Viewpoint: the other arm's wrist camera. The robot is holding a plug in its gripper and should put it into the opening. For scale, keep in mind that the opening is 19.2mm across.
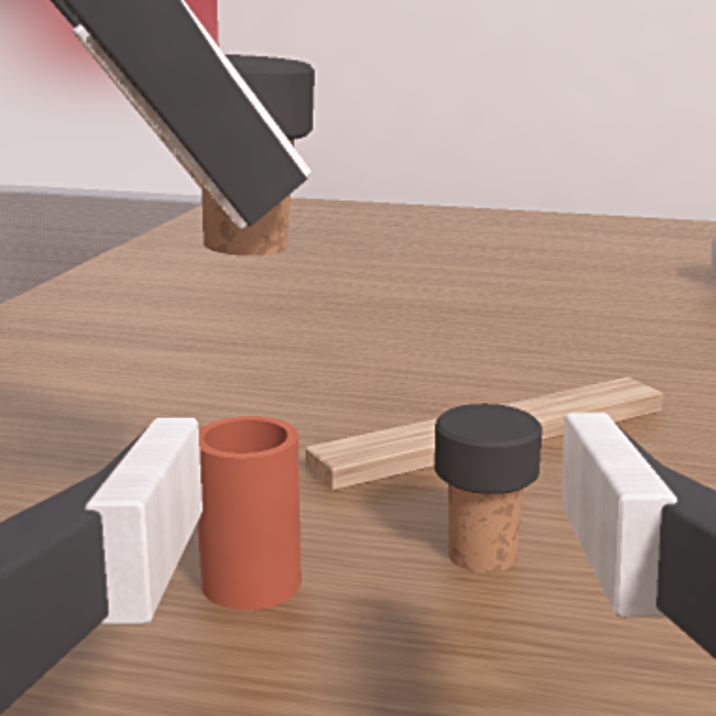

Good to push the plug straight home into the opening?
No. Tilt the plug's back end 3.0° left, pivoting on its tip. Shift the plug 1.3 mm left and 6.5 mm farther from the camera. Then guide it straight in.
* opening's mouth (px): (246, 436)
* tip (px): (245, 245)
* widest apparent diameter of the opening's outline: 84 px
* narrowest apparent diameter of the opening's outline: 33 px
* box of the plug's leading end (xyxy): [203, 234, 286, 256]
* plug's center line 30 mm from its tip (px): (247, 97)
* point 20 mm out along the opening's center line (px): (242, 353)
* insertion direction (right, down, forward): [-0.01, 0.94, 0.35]
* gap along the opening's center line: 46.1 mm
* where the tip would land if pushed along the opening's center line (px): (252, 447)
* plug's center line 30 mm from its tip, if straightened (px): (240, 96)
